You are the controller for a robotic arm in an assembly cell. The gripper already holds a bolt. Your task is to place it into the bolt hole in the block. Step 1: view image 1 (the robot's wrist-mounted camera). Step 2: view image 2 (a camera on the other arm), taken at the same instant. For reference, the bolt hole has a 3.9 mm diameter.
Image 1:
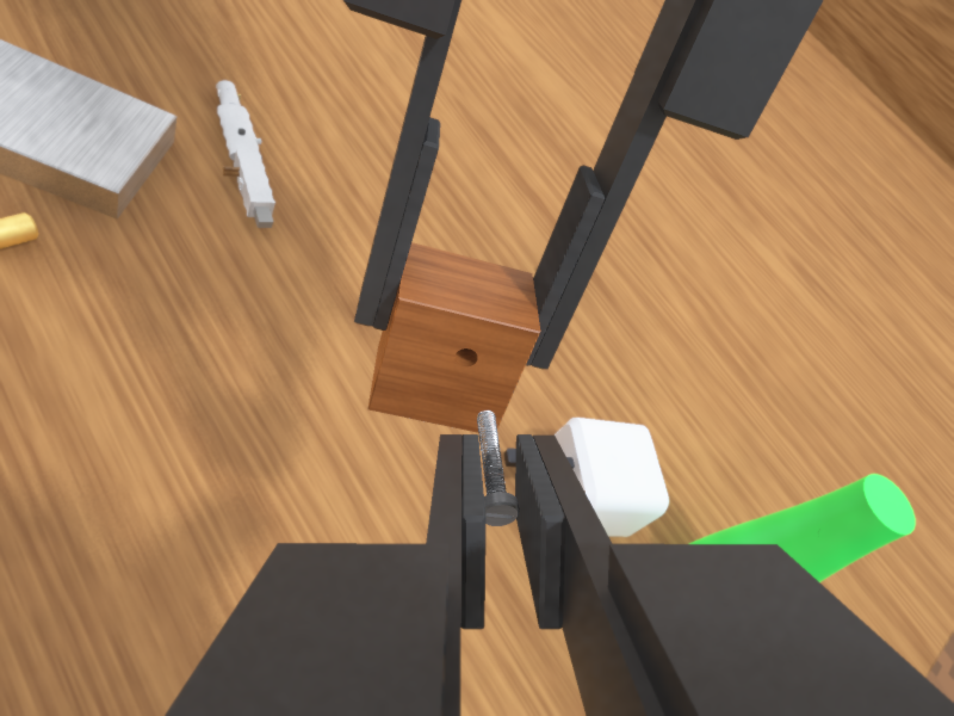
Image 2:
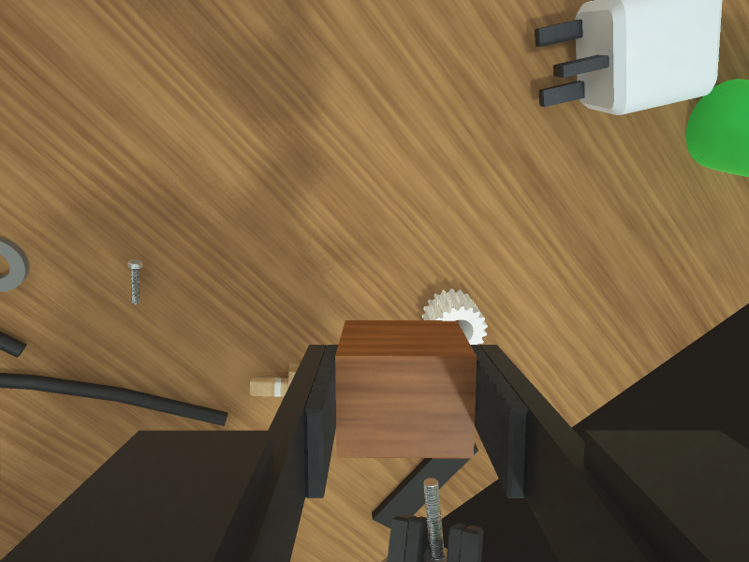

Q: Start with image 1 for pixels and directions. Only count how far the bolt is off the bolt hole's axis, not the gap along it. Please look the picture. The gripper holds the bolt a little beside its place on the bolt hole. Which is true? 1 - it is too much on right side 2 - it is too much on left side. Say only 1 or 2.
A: 1
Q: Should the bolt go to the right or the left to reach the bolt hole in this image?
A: The left
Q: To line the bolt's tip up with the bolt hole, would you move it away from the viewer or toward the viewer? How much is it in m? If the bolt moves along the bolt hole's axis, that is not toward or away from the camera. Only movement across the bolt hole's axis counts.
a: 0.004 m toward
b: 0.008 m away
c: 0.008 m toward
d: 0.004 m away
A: a
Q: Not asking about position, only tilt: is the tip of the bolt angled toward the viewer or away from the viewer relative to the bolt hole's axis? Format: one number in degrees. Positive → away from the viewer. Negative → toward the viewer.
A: -5
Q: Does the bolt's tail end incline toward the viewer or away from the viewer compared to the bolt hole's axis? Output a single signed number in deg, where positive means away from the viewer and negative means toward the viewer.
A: 5
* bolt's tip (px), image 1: (485, 416)
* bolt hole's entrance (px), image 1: (466, 357)
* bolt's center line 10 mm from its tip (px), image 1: (492, 465)
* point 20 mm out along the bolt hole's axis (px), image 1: (466, 442)
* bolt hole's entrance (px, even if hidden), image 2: (411, 436)
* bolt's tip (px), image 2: (430, 481)
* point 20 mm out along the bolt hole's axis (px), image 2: (410, 532)
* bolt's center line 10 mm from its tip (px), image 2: (434, 526)
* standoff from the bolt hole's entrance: 0.011 m
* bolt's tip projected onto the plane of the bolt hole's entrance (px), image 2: (431, 431)
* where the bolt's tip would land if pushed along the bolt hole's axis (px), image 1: (484, 373)
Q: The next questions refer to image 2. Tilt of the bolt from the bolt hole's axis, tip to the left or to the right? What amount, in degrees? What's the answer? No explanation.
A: 5 deg left
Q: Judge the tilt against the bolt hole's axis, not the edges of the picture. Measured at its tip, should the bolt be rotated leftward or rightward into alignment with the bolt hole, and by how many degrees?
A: Rightward, 5°
